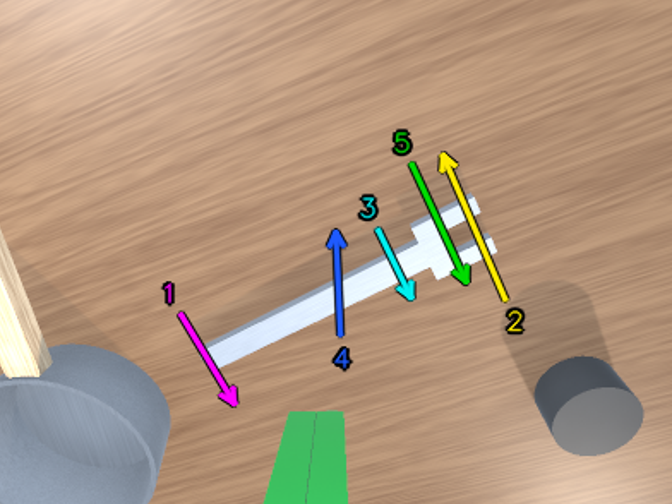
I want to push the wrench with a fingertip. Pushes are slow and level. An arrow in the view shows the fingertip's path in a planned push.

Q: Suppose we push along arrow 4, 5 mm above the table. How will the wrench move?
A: It slides, and turns clockwise by about 30° (seen from above).
